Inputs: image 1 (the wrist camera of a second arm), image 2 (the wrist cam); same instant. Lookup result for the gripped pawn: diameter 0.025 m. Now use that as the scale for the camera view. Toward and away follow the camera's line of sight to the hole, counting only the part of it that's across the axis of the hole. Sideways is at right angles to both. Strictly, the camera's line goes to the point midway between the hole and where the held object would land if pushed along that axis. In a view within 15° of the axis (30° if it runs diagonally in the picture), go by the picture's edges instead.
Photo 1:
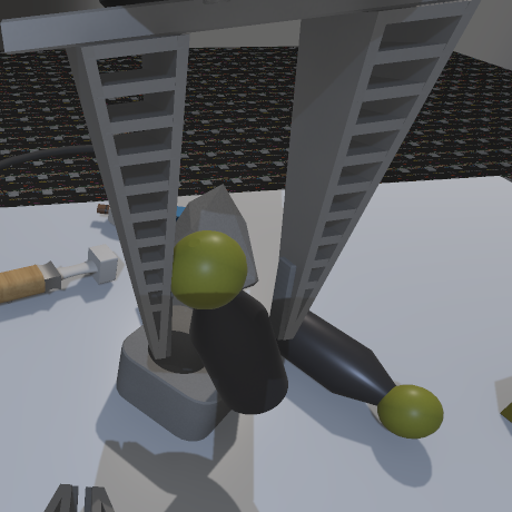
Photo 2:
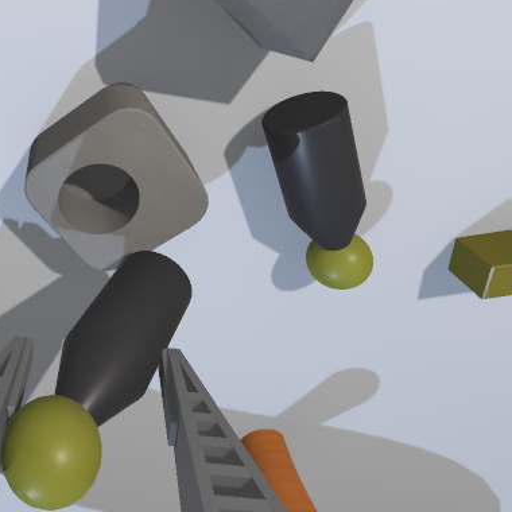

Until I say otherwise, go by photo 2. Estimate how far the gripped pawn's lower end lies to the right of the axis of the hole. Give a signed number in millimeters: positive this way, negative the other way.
12.6
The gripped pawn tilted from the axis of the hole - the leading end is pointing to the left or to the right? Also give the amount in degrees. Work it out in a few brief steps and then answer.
Leading end at [155, 282]
50 mm back along its center line: [82, 399]
If it were straight, that would be at [189, 421]
The difference has a component of 101.6 px to the left
At about 4.15 px/mm, that's 101.6 / 4.15 = 24.5 mm
Its rear end leans asin(24.5 / 50) = 29° that way, so its leading end points to the right
Answer: right, 29°
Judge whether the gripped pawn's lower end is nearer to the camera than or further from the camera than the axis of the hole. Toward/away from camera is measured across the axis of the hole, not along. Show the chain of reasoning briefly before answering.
Photo 2: leading end at [155, 282], hole at [98, 200]
Photo 1: leading end at [252, 385], hole at [177, 351]
Let g be the gap along the axis, d the offset away from photo 2's camera, and s the offset to the right in photo 2
s ≈ 12.6 mm
In photo 2 it looks 28.8 mm out along the axis: 0.51 g + 0.86 d - 0.07 s = 28.8
In photo 1 it looks -5.2 mm out along the axis: 0.72 g - 0.52 d + 0.46 s = -5.2
Solving: g = 6.8 mm, d = 30.5 mm
Answer: further
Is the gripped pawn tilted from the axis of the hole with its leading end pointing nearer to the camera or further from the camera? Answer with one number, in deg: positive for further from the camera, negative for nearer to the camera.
7
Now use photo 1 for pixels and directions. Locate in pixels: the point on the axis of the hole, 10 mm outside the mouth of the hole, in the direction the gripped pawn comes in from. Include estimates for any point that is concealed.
[182, 334]
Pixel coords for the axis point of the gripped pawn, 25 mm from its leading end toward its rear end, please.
[237, 348]
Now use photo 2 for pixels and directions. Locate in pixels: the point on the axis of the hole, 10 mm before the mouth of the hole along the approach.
[101, 217]
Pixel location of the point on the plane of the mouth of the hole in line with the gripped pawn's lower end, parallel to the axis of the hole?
[151, 269]
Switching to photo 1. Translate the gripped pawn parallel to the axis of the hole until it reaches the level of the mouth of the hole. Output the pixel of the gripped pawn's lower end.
[247, 397]
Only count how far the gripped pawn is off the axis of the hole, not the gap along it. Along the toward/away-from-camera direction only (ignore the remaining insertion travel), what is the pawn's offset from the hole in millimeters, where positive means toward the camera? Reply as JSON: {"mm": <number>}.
{"mm": 11.5}
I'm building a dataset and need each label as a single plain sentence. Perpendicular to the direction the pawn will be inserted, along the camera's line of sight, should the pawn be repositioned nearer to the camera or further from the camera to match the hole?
It should be repositioned further from the camera.
